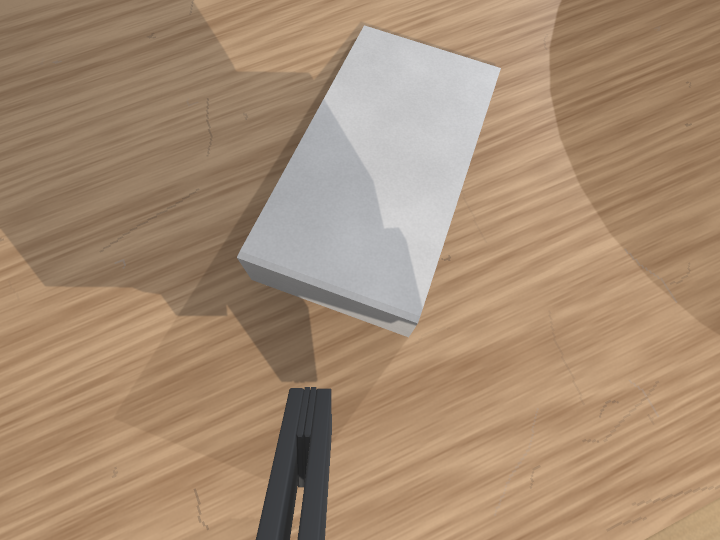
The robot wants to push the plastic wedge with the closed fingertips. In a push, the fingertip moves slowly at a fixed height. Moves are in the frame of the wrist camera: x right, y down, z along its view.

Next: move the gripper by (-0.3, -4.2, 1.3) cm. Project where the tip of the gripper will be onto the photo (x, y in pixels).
(306, 250)

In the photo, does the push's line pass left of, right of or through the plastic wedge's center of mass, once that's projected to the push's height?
Left of it

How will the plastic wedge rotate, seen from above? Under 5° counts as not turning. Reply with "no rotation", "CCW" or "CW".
CW

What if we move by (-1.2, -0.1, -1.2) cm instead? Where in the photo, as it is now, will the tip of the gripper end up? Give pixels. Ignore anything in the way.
(257, 419)

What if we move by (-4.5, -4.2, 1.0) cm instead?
(154, 251)

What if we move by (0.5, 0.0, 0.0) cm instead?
(331, 410)
